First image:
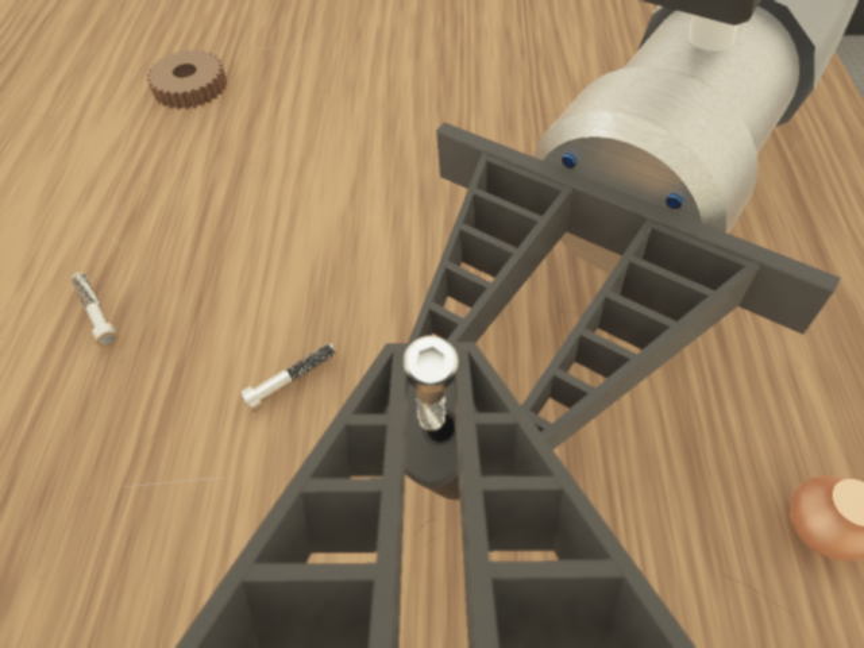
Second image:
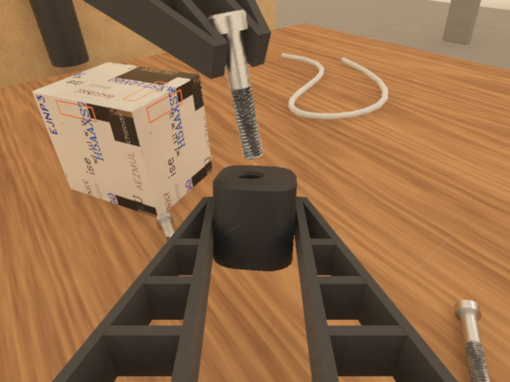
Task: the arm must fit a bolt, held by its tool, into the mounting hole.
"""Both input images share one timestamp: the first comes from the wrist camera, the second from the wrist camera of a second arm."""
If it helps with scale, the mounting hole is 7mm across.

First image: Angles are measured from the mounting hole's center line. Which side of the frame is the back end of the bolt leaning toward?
Right
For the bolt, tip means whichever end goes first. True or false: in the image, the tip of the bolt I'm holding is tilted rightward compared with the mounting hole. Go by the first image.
False
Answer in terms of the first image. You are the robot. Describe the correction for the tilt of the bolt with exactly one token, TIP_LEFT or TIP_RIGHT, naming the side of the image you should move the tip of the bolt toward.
TIP_RIGHT
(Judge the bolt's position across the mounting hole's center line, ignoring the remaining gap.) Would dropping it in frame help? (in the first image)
Yes
